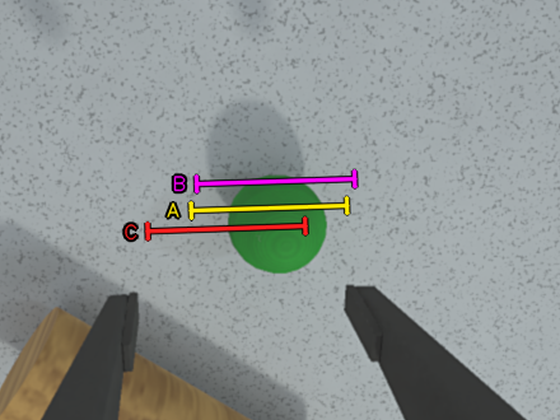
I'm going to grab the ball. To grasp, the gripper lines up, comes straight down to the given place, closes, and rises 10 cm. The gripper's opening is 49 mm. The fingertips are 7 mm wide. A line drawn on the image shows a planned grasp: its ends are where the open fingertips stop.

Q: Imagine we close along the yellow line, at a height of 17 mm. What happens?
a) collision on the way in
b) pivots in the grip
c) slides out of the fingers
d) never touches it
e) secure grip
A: e
